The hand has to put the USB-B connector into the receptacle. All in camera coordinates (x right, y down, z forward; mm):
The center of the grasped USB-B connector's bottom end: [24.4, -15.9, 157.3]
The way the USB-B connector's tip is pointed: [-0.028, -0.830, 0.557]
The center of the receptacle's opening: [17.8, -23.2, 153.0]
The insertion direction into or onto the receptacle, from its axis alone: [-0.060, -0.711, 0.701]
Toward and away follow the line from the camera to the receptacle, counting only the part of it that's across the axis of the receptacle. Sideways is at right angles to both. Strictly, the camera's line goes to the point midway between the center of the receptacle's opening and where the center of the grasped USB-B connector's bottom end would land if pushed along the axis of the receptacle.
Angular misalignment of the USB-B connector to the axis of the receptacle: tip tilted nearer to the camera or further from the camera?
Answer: nearer
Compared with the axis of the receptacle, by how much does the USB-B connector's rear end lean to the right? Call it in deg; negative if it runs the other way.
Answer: -5
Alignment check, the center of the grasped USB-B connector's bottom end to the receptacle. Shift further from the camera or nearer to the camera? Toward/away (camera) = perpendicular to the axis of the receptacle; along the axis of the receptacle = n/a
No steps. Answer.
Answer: nearer
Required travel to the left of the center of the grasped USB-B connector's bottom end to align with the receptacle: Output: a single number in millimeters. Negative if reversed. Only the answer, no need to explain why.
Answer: 3.9
